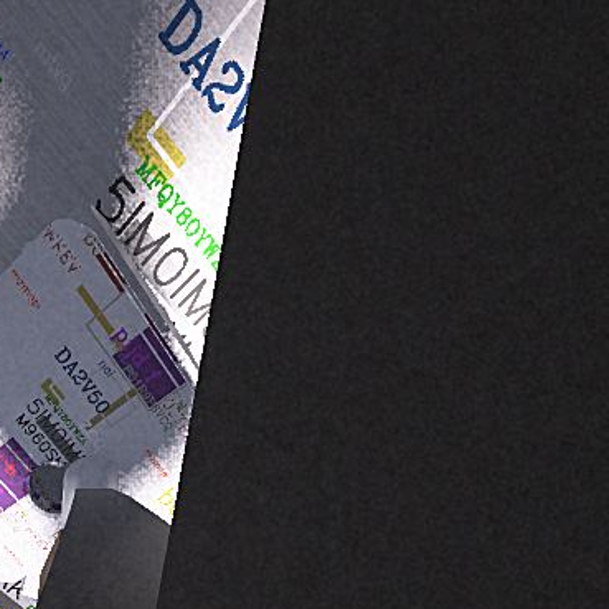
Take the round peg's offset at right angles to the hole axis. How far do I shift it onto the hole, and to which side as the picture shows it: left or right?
10 mm to the left

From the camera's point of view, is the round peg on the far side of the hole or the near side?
The near side
